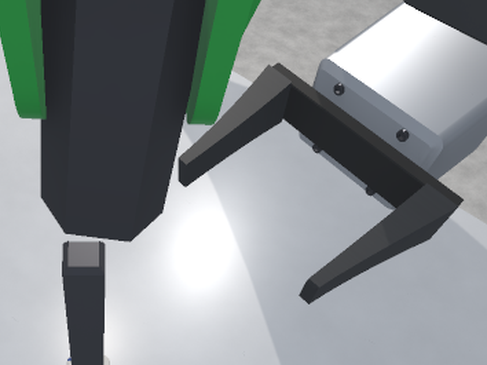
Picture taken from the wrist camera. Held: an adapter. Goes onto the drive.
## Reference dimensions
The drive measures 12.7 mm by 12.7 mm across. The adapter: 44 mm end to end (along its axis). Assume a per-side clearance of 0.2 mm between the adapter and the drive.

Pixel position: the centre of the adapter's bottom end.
[101, 205]
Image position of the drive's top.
[83, 254]
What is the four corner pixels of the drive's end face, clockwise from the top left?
[66, 240], [101, 240], [101, 268], [65, 268]
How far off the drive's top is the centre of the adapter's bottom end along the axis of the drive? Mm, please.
31.4 mm
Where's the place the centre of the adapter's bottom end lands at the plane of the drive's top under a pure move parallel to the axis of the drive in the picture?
[101, 289]
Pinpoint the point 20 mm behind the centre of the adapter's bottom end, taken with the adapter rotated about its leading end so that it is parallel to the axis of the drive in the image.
[102, 126]
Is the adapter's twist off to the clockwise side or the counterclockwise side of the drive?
counterclockwise
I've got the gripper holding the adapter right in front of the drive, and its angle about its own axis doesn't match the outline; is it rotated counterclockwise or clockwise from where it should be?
It's rotated 25° counterclockwise from where it should be.
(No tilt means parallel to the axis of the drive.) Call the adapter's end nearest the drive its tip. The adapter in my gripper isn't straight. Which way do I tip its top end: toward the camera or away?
Toward the camera.
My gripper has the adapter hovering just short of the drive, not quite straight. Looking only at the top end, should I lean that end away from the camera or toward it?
Toward the camera.
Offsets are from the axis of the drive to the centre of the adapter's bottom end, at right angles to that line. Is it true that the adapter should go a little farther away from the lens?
Yes
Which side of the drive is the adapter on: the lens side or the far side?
the lens side
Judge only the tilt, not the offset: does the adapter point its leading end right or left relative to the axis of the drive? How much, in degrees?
6° left
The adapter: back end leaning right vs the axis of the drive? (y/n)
Yes
